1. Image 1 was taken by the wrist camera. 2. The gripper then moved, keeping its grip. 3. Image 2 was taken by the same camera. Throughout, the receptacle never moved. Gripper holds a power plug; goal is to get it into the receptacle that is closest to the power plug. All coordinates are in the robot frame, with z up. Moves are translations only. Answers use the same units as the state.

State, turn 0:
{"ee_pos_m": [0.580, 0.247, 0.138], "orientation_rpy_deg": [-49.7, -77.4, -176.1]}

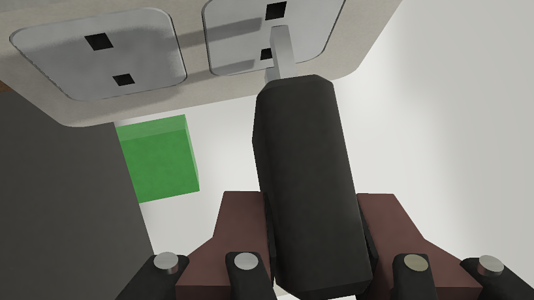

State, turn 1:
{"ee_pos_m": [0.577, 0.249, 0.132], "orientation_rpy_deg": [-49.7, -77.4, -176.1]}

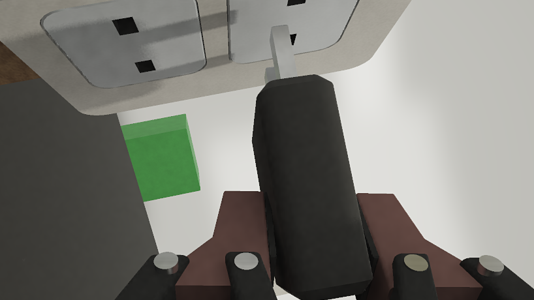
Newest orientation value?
[-49.7, -77.4, -176.1]
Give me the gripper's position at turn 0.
[0.580, 0.247, 0.138]
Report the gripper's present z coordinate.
0.132
